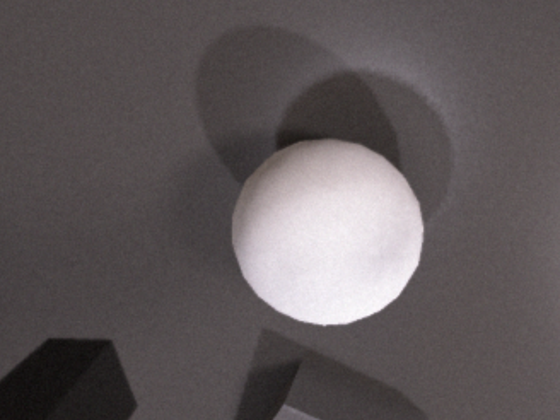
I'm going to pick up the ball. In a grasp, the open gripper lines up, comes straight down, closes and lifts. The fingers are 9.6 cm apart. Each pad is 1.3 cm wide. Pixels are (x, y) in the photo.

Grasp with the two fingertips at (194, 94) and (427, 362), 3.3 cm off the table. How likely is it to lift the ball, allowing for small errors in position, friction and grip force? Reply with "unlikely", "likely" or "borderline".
borderline
